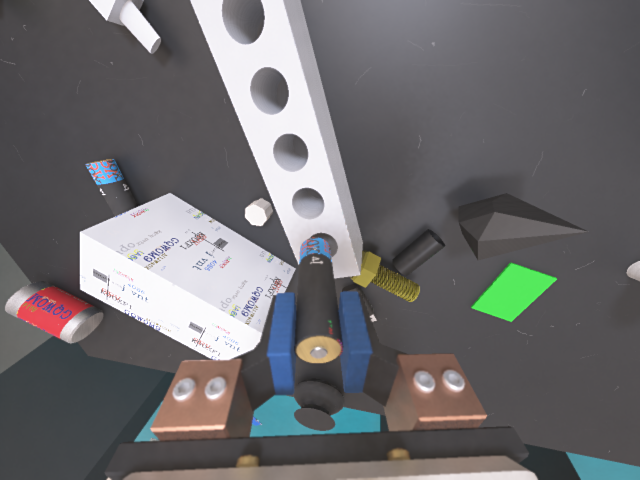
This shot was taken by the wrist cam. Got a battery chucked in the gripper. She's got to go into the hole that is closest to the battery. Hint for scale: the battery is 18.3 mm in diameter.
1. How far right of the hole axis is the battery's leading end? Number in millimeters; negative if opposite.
-3.4

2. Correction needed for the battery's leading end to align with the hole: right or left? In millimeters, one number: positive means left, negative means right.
-3.4

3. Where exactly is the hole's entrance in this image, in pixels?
x=322, y=246

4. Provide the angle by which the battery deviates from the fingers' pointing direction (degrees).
0.0

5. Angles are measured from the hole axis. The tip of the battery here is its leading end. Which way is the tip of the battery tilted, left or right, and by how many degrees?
Left, 13.4 degrees

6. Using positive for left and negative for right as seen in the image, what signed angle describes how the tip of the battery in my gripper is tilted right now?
13.4°

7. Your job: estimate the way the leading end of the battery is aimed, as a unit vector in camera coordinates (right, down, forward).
[-0.04, -0.53, 0.84]

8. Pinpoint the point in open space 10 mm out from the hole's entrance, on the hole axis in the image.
x=319, y=255

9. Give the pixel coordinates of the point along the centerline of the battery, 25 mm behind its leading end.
x=316, y=277

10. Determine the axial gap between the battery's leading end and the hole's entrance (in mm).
4.0

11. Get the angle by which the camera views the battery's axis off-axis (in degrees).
34.8

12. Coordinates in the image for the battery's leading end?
x=315, y=250

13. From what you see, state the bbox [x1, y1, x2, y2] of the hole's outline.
[307, 232, 337, 259]

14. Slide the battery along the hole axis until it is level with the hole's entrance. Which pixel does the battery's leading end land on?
x=316, y=246
